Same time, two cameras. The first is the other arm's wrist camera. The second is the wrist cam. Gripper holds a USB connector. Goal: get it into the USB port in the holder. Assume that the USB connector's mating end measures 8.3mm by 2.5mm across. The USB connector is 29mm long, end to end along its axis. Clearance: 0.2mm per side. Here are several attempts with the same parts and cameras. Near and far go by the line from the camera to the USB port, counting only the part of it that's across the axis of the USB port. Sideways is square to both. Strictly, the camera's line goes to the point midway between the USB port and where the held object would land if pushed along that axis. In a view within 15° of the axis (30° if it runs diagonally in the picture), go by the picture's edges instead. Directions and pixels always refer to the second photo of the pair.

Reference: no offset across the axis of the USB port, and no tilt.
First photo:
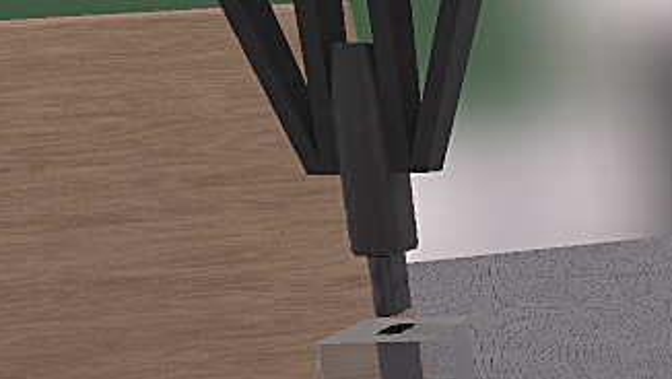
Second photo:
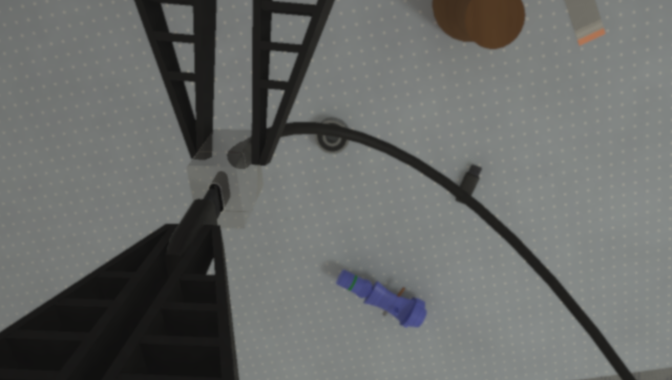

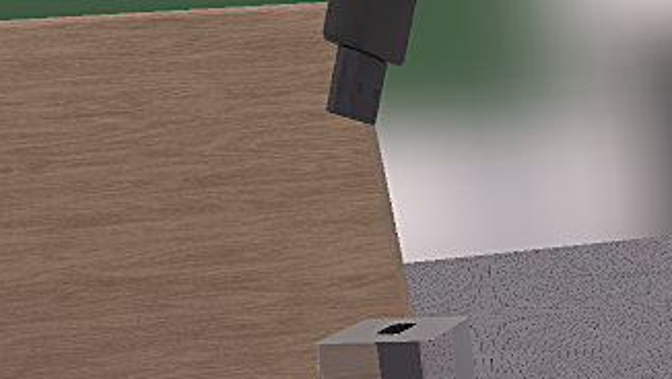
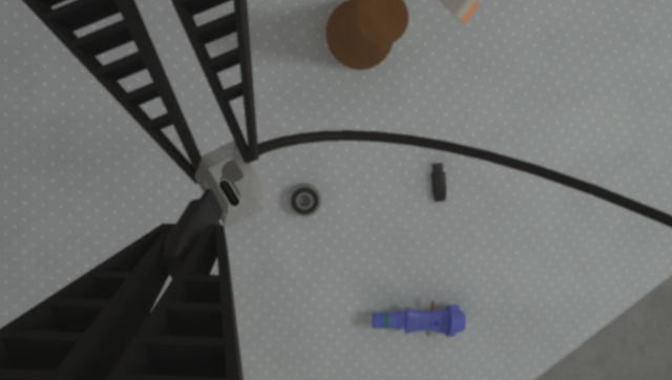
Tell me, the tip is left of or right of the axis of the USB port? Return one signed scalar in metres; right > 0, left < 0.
-0.0036
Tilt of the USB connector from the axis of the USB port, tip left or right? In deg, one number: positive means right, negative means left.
+9.9
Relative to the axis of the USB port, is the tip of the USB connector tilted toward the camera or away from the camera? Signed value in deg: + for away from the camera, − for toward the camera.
-14.9
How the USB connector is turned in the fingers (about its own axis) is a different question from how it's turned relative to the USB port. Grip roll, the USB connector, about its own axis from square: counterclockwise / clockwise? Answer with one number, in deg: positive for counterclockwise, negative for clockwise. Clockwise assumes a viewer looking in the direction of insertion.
+15.7
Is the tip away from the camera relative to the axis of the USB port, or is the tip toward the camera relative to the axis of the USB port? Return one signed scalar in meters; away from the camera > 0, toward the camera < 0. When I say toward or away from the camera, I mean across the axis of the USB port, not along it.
-0.0045
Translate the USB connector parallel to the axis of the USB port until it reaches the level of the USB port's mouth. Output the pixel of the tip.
(219, 176)
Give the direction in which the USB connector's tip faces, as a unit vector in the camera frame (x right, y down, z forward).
[0.05, -0.56, 0.83]

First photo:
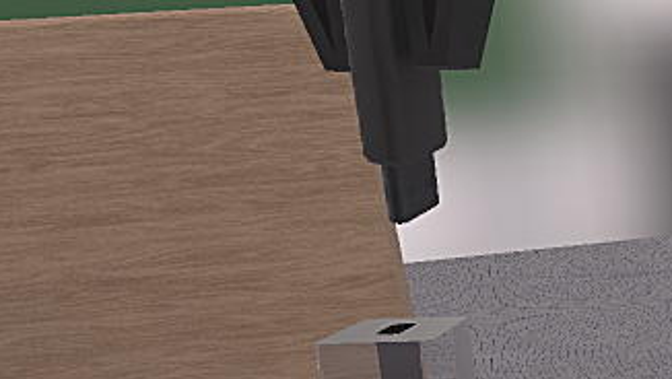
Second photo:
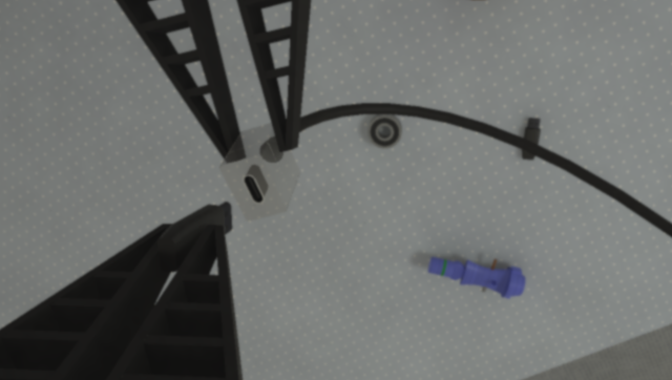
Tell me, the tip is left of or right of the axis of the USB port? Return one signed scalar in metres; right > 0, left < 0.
-0.0029
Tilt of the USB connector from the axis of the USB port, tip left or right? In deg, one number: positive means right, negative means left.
+15.0
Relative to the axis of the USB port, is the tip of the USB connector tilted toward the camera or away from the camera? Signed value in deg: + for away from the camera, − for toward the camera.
+8.2
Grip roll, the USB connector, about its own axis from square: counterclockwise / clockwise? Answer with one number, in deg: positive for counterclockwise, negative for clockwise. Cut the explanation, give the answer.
-1.4
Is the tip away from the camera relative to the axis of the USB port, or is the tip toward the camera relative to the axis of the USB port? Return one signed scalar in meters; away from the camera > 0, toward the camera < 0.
+0.0026
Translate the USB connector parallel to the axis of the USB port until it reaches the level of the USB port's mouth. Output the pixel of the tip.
(240, 191)
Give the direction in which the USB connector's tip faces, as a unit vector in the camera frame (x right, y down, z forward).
[0.20, -0.33, 0.92]

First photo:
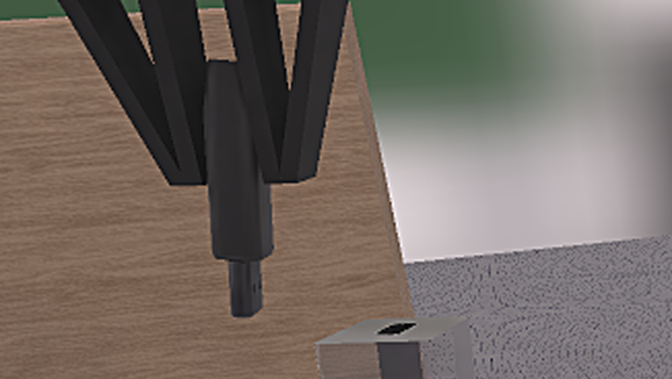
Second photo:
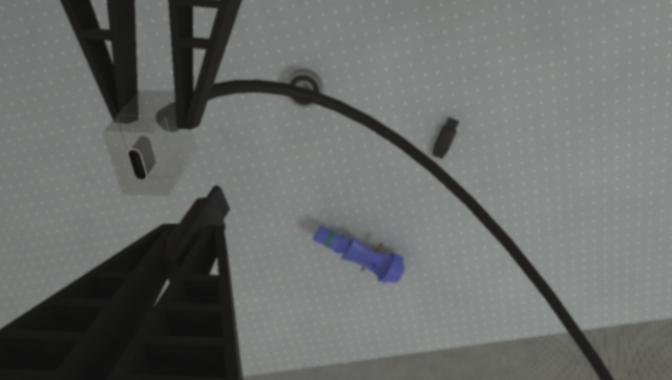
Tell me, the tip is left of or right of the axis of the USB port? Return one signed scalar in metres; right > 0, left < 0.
+0.0217
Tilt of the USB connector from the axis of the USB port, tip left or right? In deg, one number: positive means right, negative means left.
+5.1
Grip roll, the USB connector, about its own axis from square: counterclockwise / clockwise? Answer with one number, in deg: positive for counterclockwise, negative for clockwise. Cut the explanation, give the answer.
+11.1
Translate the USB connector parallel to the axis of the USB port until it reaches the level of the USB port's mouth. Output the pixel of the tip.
(223, 195)
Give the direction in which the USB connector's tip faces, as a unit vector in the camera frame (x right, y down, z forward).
[0.16, -0.62, 0.77]

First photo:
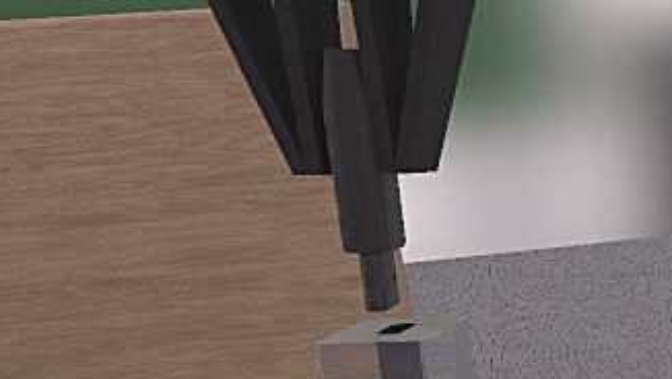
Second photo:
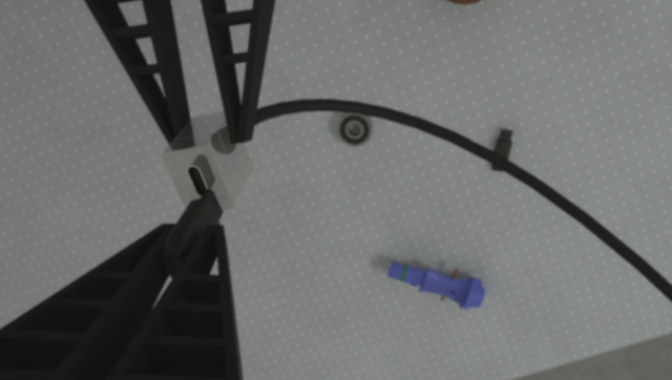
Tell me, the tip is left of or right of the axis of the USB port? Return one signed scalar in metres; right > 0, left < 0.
+0.0061
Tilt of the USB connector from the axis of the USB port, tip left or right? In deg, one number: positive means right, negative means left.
0.0
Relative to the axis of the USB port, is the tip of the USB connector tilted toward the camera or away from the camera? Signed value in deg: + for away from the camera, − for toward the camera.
0.0
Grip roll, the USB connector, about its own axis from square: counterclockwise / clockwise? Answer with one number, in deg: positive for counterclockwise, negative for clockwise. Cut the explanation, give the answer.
+15.0
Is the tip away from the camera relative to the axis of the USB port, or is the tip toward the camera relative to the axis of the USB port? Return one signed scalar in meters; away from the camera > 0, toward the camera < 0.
+0.0017
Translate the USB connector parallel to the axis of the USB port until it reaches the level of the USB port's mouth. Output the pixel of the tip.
(216, 198)
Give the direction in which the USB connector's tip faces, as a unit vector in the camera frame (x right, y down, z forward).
[0.05, -0.56, 0.83]

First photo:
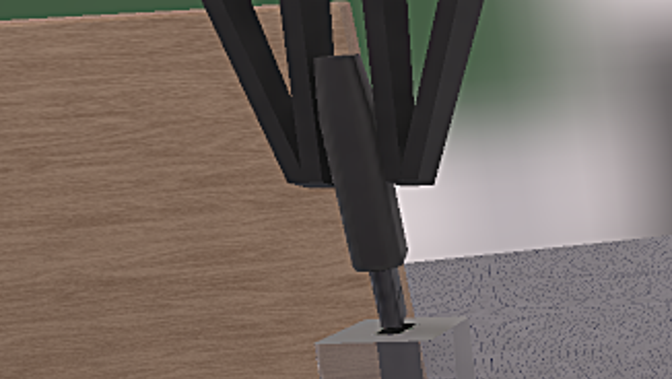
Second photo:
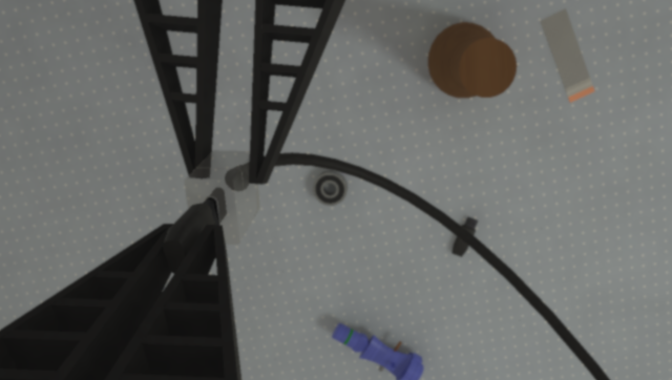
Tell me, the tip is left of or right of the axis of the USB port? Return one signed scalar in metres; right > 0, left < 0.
+0.0001
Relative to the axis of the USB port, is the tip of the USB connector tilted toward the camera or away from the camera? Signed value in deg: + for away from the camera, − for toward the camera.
+6.3
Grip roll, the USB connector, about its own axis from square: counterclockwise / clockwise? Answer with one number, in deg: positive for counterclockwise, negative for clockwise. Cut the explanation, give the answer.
+10.6
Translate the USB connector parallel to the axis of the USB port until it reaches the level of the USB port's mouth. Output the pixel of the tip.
(212, 212)
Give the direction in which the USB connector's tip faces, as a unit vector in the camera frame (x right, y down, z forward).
[-0.01, -0.36, 0.93]
